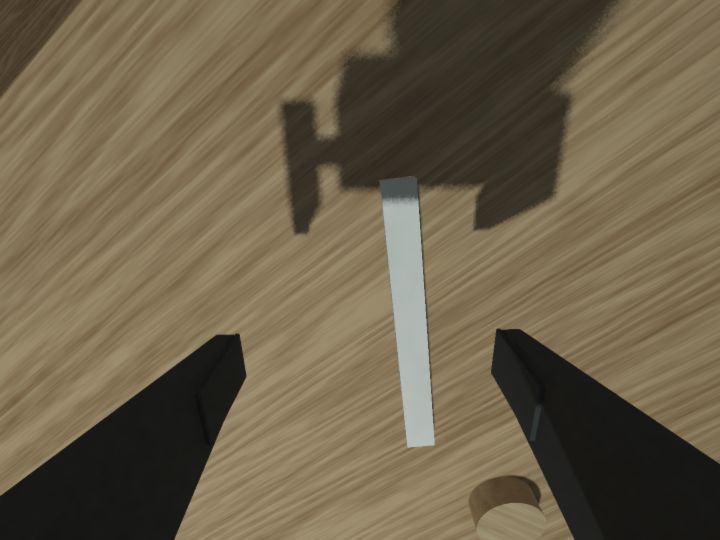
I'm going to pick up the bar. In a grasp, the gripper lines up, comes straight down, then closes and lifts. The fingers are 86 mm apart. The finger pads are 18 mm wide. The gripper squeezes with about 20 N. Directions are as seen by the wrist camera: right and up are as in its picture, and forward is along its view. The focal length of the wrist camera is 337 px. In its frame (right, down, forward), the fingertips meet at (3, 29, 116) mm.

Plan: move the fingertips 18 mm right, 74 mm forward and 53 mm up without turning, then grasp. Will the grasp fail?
No

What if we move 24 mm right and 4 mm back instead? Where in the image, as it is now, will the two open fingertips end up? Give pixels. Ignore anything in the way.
(311, 356) and (570, 352)

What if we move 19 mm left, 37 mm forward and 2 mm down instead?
(229, 338) and (418, 335)

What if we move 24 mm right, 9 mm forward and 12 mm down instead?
(316, 382) and (547, 378)
